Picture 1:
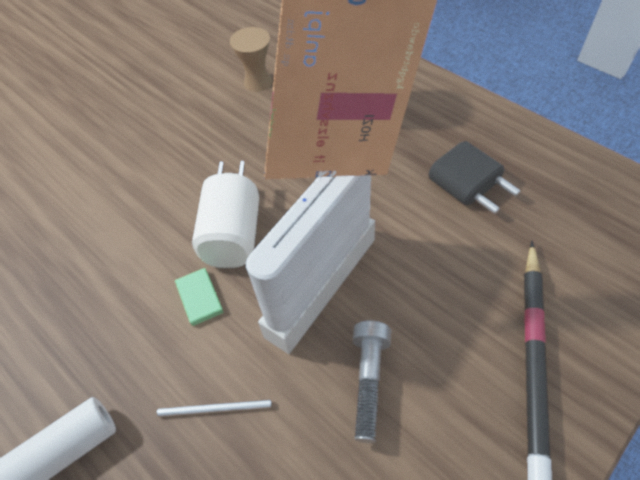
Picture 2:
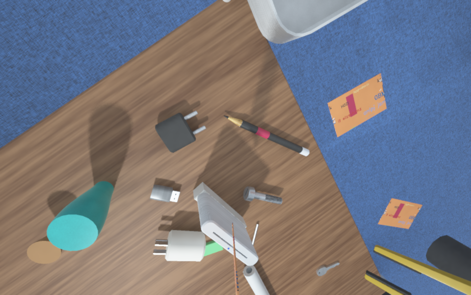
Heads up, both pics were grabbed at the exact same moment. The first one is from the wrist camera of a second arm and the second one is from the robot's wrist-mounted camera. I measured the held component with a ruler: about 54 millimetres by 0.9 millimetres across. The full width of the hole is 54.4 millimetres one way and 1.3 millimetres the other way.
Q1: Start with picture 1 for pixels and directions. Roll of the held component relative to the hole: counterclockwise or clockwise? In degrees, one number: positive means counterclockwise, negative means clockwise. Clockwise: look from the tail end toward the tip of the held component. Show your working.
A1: Across its tip, its midline runs from (267, 178) to (383, 174)
Matched to the hole, that would run from (291, 203) to (358, 153)
So it's rolled about 40° clockwise
=> -40
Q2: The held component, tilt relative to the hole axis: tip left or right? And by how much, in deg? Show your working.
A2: Tip at (327, 176)
50 mm back along its center line: (350, 62)
If it were straight, that would be at (320, 80)
The difference has a component of 32.4 px right
At about 2.88 px/mm, that's 32.4 / 2.88 = 11.2 mm
Its tail end leans asin(11.2 / 50) = 13° that way, so its tip points left
=> Left, 13 deg
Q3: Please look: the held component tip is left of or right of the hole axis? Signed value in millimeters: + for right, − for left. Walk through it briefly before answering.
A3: Tip at (327, 176), hole at (311, 203)
Gap along the axis ≈ 14.5 mm
Pushed straight in, it lands at (329, 198)
Its miss has a component of 18.3 px right
Scale that way ≈ 2.27 px/mm
Offset = 18.3 / 2.27 = 8.1 mm
=> 8.1
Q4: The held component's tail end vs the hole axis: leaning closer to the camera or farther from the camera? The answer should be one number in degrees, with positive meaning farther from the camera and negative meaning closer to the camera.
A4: 14
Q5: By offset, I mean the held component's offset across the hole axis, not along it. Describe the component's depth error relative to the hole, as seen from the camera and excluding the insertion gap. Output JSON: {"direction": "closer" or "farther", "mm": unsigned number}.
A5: {"direction": "farther", "mm": 2.2}
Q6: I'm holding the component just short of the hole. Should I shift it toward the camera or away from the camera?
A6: I should shift it toward the camera.
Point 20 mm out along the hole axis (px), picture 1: (307, 173)
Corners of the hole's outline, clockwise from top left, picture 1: (342, 165), (345, 166), (276, 246), (274, 245)
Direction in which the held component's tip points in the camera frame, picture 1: [-0.15, 0.74, 0.65]
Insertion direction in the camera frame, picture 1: [0.06, 0.56, 0.83]
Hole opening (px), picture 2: (231, 246)
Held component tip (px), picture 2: (233, 250)
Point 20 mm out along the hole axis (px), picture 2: (236, 262)
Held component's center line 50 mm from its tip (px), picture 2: (236, 289)
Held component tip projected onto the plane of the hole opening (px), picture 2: (230, 239)
